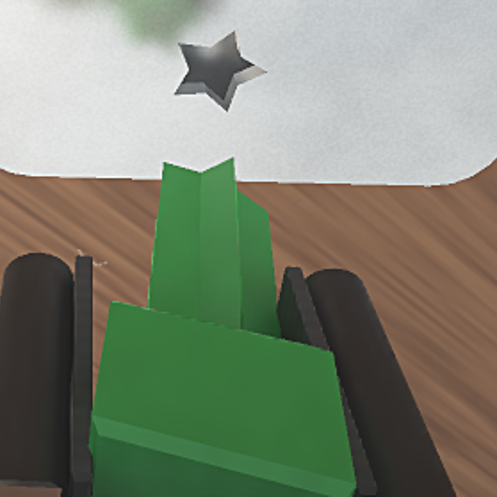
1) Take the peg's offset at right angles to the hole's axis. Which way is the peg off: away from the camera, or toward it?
away
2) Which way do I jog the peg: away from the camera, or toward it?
toward
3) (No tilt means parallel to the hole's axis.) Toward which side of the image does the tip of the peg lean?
Right
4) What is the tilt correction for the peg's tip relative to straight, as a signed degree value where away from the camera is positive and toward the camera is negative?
-4°
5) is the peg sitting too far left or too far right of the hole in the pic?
too far left
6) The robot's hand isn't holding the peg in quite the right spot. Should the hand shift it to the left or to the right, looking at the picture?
It should shift it to the right.
